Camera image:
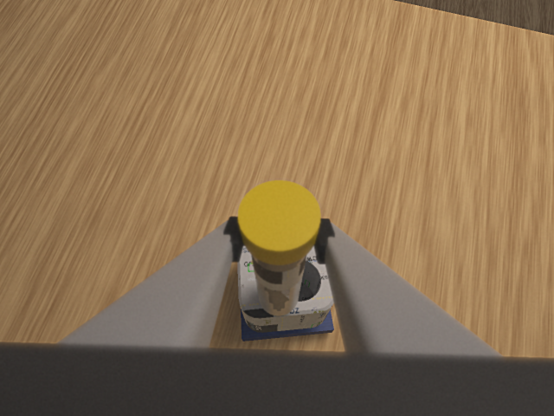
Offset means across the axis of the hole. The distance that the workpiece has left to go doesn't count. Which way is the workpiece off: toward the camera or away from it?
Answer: Toward the camera, 11.6 mm.
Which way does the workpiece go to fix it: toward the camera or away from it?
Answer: Away from the camera, 11.6 mm.
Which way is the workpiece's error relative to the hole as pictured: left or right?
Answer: Left
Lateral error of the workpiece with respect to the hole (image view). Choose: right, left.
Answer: Left
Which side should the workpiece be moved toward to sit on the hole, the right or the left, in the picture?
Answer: right
